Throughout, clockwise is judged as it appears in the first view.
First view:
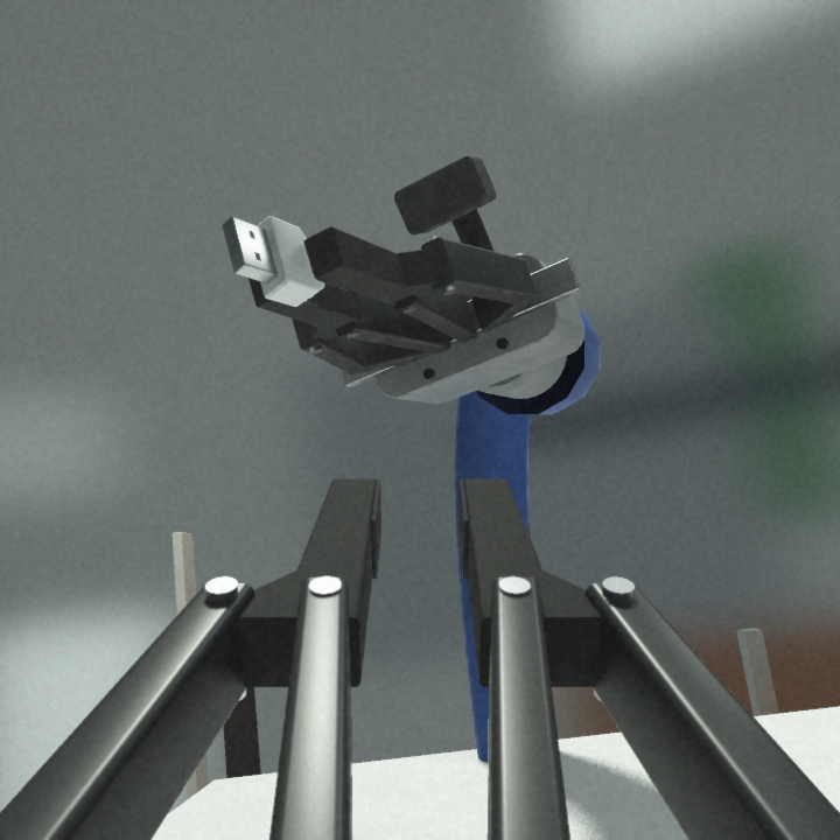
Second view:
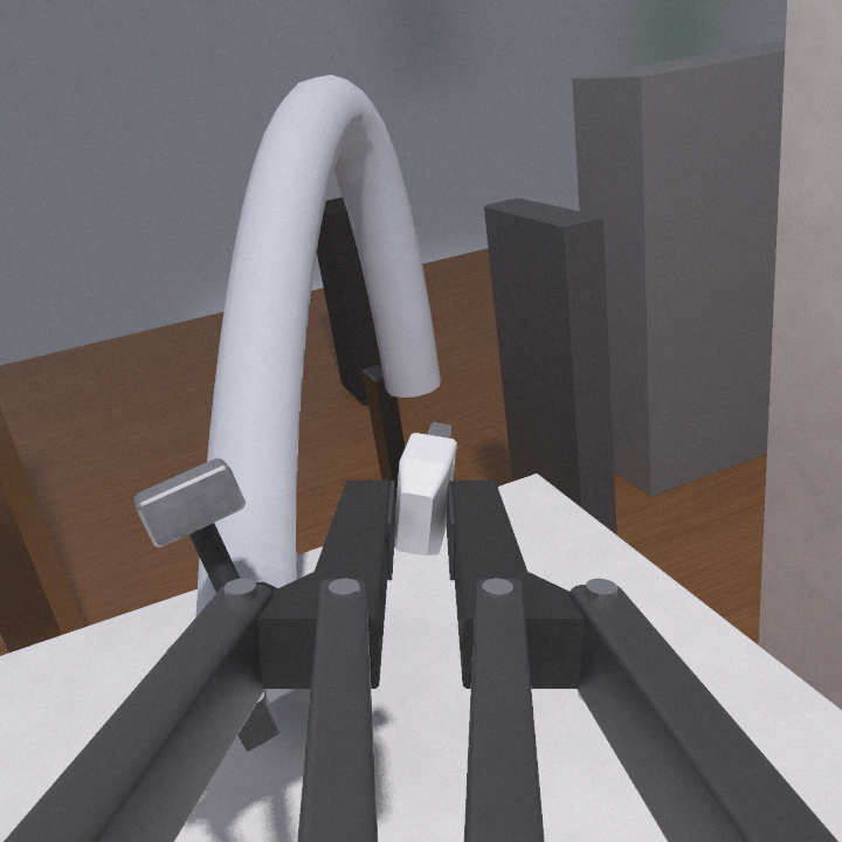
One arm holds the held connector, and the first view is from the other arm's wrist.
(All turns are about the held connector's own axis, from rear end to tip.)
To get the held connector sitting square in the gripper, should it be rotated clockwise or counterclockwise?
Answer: clockwise
